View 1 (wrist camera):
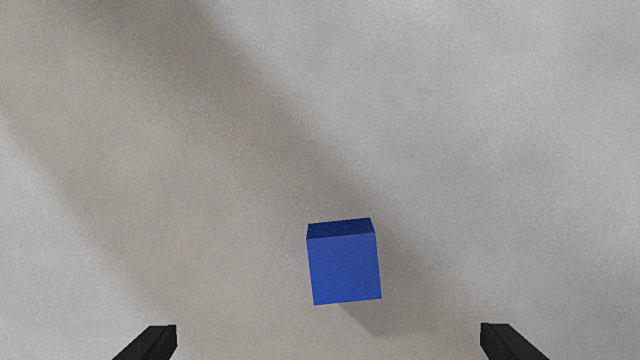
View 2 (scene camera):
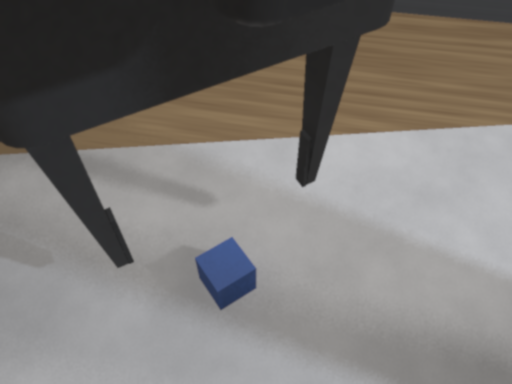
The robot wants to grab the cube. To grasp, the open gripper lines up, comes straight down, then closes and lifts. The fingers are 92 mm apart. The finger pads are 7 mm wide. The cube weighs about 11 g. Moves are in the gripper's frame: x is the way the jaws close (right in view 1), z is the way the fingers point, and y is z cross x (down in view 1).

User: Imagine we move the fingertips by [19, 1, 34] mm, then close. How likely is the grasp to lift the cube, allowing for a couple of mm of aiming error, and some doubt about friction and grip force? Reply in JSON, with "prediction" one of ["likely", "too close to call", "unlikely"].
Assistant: {"prediction": "unlikely"}
